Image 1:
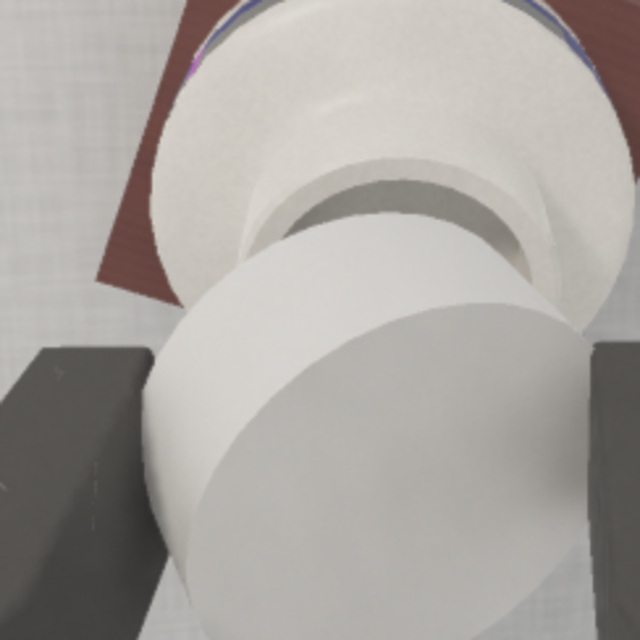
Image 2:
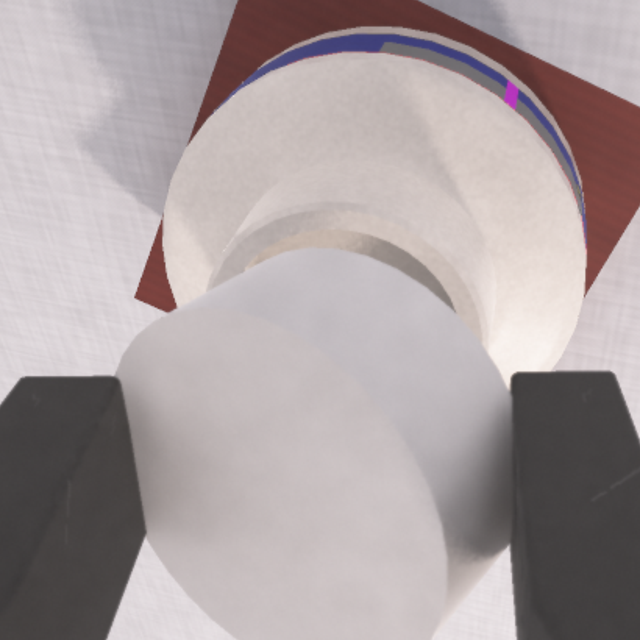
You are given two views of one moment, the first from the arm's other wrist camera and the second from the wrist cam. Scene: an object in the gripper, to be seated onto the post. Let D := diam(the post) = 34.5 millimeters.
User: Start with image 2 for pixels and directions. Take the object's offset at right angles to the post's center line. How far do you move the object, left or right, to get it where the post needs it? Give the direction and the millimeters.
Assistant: 4.9 mm left
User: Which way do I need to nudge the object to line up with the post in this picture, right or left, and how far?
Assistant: Left, 4.9 mm
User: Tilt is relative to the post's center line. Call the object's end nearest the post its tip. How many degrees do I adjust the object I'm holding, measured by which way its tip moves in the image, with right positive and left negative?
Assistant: -23°
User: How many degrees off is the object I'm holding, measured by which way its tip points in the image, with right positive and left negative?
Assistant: 23°
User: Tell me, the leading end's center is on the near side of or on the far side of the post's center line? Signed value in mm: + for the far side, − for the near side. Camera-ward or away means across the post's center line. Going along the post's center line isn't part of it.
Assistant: -1.7
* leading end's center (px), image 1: (347, 399)
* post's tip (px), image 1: (400, 299)
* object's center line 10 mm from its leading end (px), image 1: (391, 464)
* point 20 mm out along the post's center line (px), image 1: (403, 415)
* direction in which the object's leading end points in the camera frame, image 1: [-0.47, -0.46, 0.75]
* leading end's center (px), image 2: (359, 423)
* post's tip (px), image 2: (343, 337)
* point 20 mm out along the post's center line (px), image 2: (304, 437)
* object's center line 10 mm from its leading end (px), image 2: (301, 472)
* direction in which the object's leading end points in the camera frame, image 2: [0.51, -0.36, 0.78]
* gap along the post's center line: 17.0 mm
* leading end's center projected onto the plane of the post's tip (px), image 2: (385, 340)
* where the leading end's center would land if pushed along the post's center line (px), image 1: (351, 302)
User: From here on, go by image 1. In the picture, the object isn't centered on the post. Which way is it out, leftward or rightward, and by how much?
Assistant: Leftward, 5.1 mm
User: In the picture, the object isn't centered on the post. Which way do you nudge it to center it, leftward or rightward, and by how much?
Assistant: Rightward, 5.1 mm
